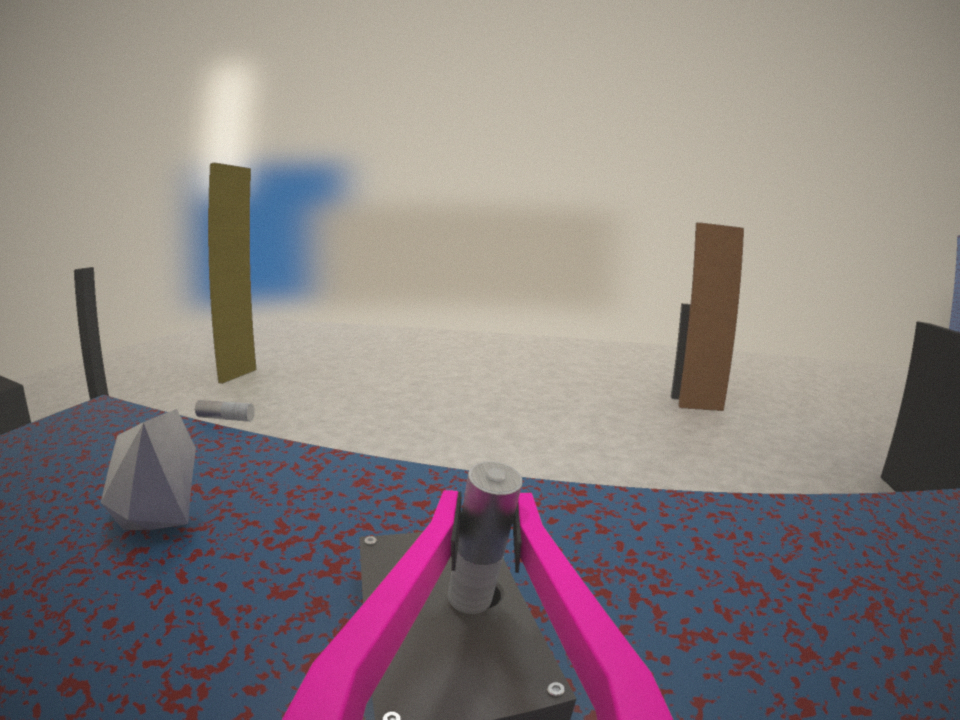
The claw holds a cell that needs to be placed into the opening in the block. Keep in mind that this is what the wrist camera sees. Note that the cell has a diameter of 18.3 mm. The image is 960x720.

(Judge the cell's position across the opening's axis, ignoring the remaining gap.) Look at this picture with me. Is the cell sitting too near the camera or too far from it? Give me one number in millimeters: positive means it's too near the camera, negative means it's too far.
+4.9 mm
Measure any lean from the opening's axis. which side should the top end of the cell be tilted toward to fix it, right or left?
left
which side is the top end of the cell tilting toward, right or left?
right
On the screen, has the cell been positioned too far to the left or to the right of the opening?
It has been positioned too far to the left.
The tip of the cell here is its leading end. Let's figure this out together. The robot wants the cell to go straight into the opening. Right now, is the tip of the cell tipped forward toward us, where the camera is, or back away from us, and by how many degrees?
Back away from us, 7.7 degrees.
